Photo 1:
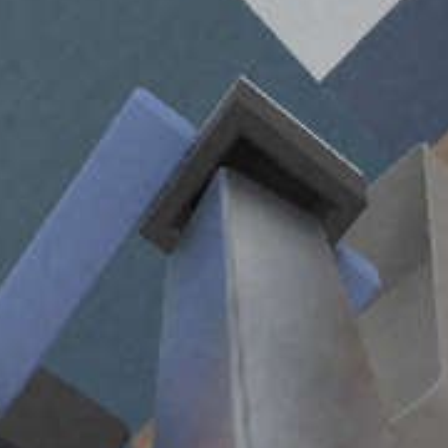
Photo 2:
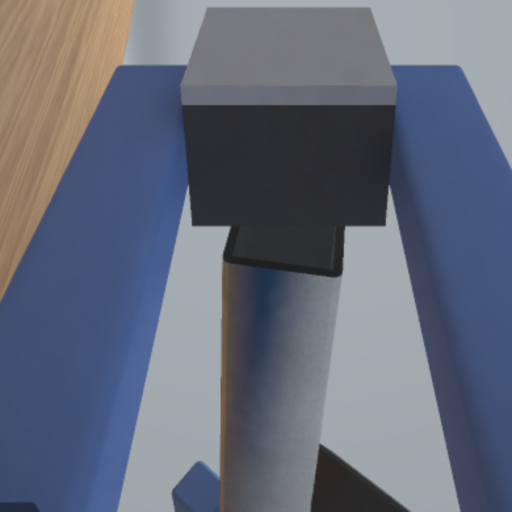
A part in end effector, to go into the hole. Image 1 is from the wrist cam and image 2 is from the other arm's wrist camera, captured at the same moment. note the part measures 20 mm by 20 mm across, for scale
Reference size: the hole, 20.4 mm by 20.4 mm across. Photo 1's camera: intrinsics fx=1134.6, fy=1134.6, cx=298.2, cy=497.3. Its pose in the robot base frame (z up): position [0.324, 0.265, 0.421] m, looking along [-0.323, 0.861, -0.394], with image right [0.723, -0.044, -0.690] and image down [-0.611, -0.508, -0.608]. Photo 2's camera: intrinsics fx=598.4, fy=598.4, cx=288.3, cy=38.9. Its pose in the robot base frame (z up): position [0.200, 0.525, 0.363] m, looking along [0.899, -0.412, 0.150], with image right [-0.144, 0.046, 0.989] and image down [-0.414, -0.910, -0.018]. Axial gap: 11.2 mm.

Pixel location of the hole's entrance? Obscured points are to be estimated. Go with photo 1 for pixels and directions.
[252, 218]

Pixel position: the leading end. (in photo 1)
[244, 245]

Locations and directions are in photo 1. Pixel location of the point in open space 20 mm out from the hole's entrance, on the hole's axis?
[249, 252]

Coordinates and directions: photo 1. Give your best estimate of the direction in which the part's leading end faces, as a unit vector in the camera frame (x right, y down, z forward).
[-0.08, -0.49, 0.87]

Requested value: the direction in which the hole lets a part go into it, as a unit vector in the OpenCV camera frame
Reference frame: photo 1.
[-0.01, -0.49, 0.87]

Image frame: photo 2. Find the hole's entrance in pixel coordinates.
[288, 168]

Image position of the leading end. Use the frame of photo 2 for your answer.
[288, 226]

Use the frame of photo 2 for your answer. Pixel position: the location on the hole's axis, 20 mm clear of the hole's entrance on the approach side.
[288, 256]

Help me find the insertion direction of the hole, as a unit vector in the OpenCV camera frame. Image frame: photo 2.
[0.00, -0.91, -0.41]

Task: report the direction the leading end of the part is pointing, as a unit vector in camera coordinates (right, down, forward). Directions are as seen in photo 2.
[0.06, -0.89, -0.44]

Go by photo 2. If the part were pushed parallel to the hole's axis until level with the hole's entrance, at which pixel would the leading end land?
[288, 174]

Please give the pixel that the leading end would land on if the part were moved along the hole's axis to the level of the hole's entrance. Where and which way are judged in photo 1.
[246, 226]

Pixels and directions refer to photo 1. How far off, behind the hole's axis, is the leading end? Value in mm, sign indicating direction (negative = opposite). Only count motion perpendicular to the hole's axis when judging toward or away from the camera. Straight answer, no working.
1.6

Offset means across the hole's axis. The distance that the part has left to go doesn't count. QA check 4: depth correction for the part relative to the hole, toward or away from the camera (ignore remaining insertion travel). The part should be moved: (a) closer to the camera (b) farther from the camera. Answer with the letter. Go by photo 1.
a

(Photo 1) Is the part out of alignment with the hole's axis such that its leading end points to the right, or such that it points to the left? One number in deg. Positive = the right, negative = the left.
-4

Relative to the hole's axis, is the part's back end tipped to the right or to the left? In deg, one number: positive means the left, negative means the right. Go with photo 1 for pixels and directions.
-4

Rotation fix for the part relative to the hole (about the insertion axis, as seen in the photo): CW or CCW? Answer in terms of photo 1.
CW

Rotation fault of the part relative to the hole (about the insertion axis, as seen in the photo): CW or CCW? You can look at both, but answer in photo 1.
CCW

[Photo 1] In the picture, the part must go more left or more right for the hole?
More right

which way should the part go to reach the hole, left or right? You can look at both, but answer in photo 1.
right
